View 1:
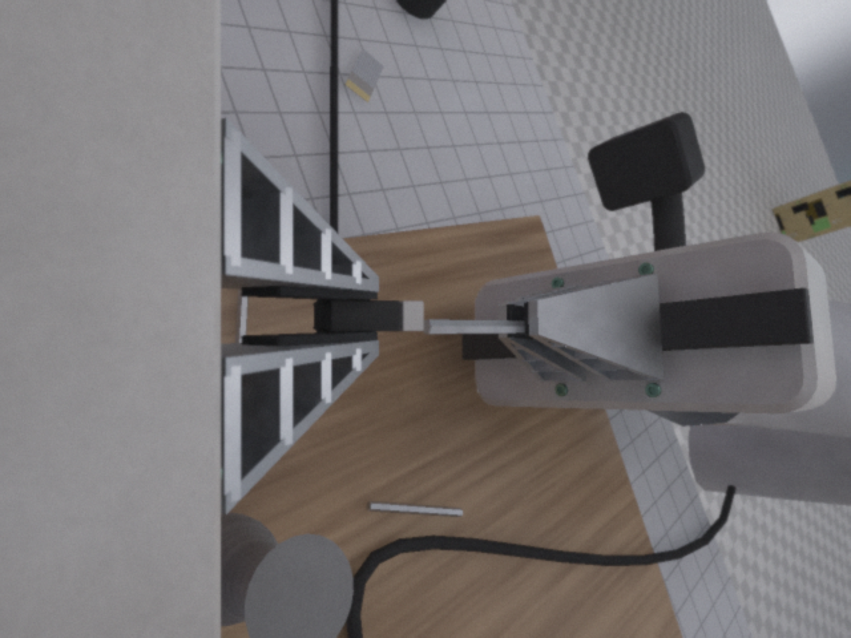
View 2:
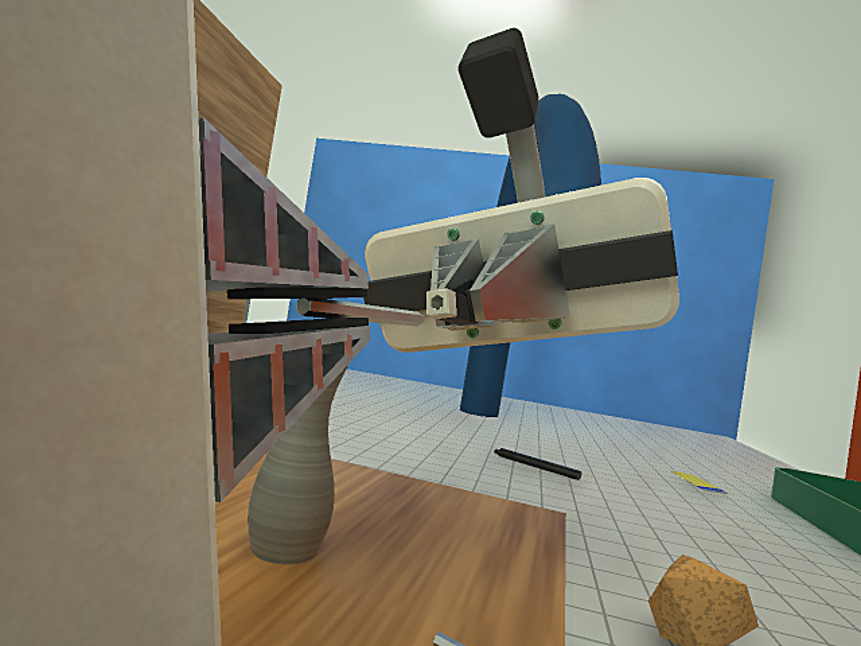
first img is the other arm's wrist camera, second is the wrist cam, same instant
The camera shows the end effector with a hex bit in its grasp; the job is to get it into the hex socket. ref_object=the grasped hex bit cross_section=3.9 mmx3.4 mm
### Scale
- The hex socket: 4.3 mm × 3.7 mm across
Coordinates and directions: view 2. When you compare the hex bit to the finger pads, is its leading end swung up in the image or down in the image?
Down
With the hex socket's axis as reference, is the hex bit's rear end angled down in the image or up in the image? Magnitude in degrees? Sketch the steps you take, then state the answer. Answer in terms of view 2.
Leading end at (417, 319)
30 mm back along its center line: (354, 311)
If it were straight, that would be at (355, 302)
The difference has a component of 9.3 px down in the image
At about 4.57 px/mm, that's 9.3 / 4.57 = 2.0 mm
Its rear end leans asin(2.0 / 30) = 4° that way, so its leading end points up in the image
Answer: Down, 4°
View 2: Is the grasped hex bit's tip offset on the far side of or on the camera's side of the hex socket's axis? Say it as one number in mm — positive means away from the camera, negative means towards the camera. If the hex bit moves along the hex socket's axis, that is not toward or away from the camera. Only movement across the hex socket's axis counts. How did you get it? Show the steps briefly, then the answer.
View 2: leading end at (417, 319), hex socket at (437, 302)
View 1: leading end at (425, 327), hex socket at (415, 316)
Let g be the gap along the axis, d the offset away from view 2's camera, and s the offset downward in view 2
s ≈ 5.9 mm
In view 2 it looks 3.3 mm out along the axis: 0.45 g + 0.89 d - 0.04 s = 3.3
In view 1 it looks 2.6 mm out along the axis: 0.81 g + 0.22 d - 0.54 s = 2.6
Solving: g = 7.0 mm, d = 0.4 mm
Answer: 0.4
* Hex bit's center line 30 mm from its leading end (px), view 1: (506, 326)
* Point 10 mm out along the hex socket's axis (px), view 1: (449, 316)
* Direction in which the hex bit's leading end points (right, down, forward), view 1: [-0.76, -0.01, -0.65]
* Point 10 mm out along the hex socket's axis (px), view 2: (420, 296)
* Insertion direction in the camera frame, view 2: [0.43, 0.12, 0.89]
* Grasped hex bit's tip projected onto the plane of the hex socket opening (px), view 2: (429, 322)
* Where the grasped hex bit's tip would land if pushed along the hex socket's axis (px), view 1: (402, 327)
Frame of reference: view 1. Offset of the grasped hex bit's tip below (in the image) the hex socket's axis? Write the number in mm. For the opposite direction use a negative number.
2.6
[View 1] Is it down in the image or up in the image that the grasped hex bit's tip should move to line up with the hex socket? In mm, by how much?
Up, 2.6 mm
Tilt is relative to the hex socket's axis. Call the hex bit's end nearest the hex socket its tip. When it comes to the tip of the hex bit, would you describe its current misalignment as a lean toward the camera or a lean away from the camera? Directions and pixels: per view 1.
Toward
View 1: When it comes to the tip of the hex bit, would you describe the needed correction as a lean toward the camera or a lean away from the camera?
Away
